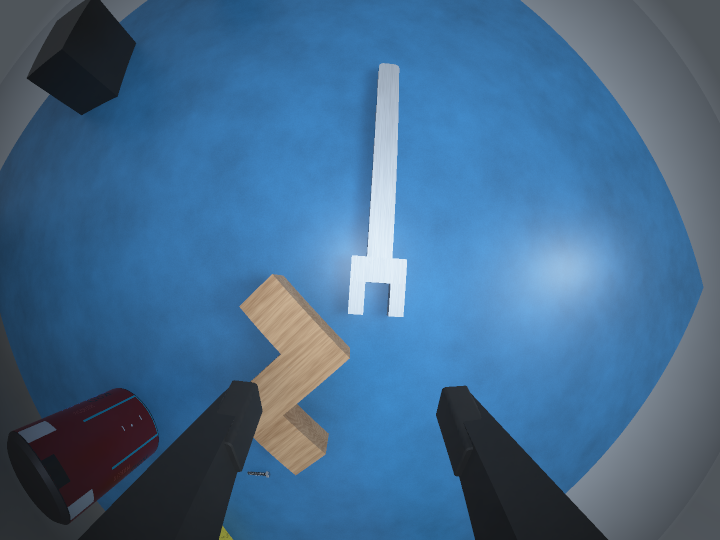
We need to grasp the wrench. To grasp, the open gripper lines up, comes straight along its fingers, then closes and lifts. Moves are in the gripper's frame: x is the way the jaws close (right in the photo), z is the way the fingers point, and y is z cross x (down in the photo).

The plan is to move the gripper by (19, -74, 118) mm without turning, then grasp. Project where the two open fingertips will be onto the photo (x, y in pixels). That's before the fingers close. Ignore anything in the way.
(335, 179) and (432, 184)

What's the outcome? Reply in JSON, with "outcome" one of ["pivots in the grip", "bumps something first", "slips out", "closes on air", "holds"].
{"outcome": "holds"}
